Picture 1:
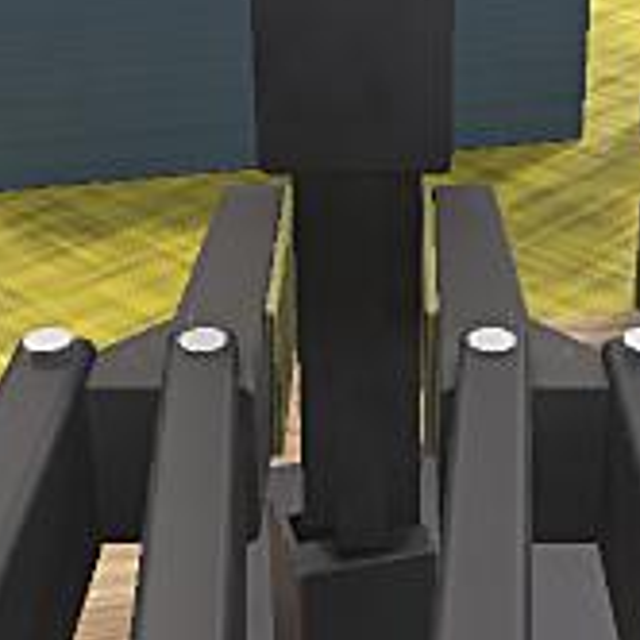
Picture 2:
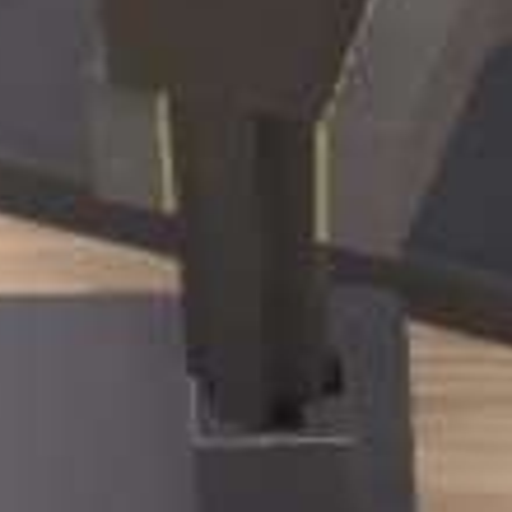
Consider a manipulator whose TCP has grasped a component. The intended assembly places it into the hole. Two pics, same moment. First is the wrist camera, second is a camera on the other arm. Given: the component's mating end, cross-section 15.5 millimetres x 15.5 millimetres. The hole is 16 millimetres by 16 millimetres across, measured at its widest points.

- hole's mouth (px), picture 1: (349, 519)
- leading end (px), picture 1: (362, 516)
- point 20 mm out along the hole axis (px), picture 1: (347, 392)
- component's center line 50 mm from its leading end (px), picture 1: (357, 175)
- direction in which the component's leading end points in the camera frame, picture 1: [0.00, 0.89, 0.46]
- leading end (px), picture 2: (258, 374)
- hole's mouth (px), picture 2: (274, 375)
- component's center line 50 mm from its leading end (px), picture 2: (247, 67)
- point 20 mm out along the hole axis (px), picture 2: (271, 262)
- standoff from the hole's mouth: 0.1 mm
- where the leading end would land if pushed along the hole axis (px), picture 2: (258, 375)
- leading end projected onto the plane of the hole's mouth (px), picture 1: (362, 516)

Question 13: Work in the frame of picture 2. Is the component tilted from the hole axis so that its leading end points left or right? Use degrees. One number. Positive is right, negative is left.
0

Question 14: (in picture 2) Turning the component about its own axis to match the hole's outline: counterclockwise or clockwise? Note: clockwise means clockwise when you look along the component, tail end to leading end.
counterclockwise

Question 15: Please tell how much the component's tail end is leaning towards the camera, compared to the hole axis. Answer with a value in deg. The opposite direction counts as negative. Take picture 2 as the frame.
0
